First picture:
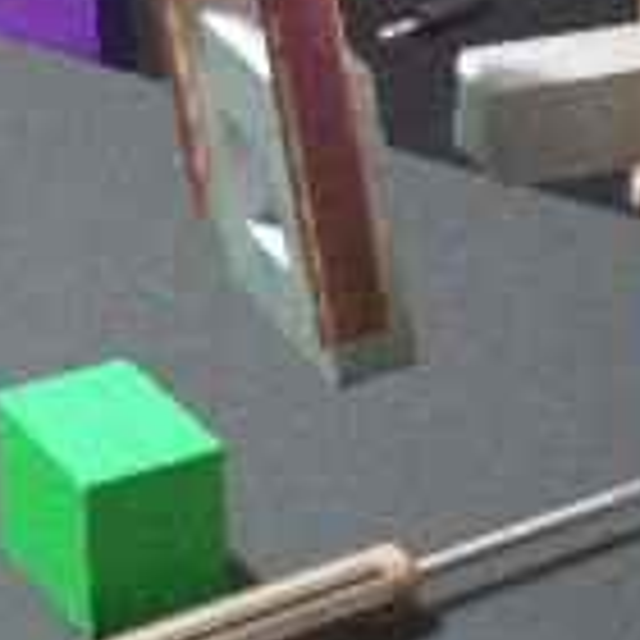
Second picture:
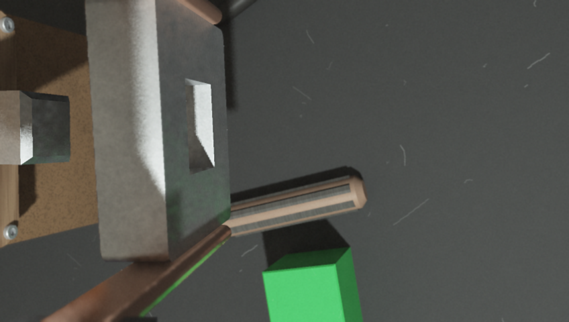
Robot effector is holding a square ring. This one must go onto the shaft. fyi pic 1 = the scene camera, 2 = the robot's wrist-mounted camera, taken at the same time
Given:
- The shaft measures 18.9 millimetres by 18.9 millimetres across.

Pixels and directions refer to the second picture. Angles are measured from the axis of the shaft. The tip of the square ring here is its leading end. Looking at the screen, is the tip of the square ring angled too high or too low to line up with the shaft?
Too low

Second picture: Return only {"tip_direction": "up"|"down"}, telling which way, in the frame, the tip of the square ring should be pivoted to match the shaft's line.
{"tip_direction": "up"}

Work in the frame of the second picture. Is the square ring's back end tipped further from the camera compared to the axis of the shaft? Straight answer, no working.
yes

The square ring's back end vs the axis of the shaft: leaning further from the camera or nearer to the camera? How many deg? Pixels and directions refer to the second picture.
further, 9°

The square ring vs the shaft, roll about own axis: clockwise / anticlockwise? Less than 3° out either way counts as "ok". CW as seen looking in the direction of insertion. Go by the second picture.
ok

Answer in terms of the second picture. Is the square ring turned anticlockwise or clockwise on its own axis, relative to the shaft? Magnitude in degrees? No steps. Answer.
anticlockwise, 2°

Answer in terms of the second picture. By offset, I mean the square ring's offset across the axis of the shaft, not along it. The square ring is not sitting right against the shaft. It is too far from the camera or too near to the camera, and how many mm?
Too far from the camera, by 3.8 mm.

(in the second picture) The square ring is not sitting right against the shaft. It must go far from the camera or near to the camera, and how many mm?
Near to the camera, by 3.8 mm.
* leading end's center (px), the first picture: (334, 161)
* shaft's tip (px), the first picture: (471, 120)
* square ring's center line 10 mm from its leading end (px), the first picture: (282, 178)
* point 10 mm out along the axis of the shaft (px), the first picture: (418, 128)
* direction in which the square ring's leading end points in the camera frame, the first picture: [0.93, -0.31, 0.17]
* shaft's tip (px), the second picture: (52, 128)
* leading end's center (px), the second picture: (144, 128)
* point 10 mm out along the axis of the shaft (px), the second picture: (83, 128)
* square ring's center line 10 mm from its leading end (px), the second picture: (181, 127)
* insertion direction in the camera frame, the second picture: [-0.96, -0.02, 0.29]
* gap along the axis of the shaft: 26.0 mm
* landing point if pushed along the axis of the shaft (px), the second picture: (61, 128)
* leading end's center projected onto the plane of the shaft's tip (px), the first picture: (471, 140)
